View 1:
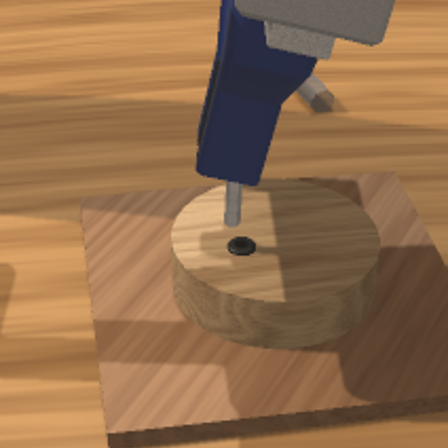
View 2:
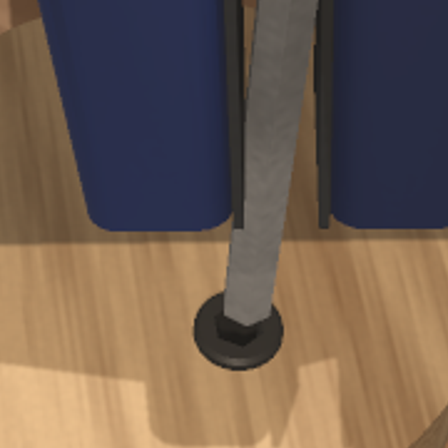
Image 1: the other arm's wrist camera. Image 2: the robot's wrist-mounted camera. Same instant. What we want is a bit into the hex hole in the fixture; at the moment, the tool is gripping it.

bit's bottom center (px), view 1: (232, 223)
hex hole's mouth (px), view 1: (241, 243)
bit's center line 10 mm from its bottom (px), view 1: (233, 191)
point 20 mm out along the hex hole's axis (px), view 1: (242, 179)
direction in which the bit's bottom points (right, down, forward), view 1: [0.01, 0.68, 0.73]
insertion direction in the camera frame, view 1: [0.05, 0.70, 0.71]
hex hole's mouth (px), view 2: (238, 324)
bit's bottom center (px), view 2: (246, 306)
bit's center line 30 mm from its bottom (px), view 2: (282, 35)
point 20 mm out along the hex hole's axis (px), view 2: (251, 177)
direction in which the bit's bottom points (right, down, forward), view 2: [-0.10, 0.53, 0.84]
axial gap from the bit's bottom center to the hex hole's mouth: 6.8 mm
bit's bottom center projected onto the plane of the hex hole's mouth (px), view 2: (242, 351)
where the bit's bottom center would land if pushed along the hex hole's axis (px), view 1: (231, 244)
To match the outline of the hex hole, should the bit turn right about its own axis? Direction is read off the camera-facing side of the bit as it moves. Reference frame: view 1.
yes
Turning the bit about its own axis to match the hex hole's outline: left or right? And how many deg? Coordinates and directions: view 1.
right, 10 deg
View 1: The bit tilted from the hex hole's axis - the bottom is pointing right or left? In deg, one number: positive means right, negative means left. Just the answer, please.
-2
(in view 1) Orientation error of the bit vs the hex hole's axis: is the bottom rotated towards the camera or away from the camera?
away
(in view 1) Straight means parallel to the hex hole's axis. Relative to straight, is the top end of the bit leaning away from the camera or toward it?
It leans 2 degrees toward the camera.
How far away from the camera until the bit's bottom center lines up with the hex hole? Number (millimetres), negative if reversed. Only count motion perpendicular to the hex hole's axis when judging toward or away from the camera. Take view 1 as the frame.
+0.4
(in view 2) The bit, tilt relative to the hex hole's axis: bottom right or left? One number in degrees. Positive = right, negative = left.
-1
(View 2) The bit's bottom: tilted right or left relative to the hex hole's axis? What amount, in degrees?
left, 1 deg
